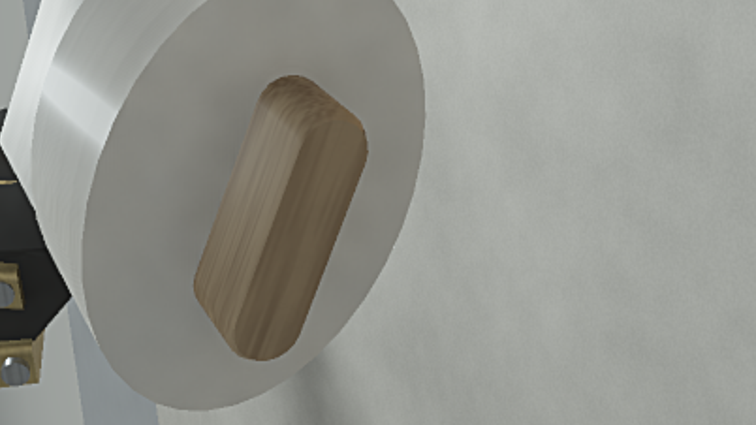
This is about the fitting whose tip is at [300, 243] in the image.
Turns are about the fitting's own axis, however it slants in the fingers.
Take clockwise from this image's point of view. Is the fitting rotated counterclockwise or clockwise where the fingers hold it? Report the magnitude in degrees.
clockwise, 27°

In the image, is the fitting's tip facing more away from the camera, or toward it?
toward

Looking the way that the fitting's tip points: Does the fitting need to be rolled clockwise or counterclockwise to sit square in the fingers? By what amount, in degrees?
clockwise, 27°

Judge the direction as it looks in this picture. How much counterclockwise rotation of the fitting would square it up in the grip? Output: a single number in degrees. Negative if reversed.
27

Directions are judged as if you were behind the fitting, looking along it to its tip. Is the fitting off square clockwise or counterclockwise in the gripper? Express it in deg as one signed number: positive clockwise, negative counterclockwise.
-27
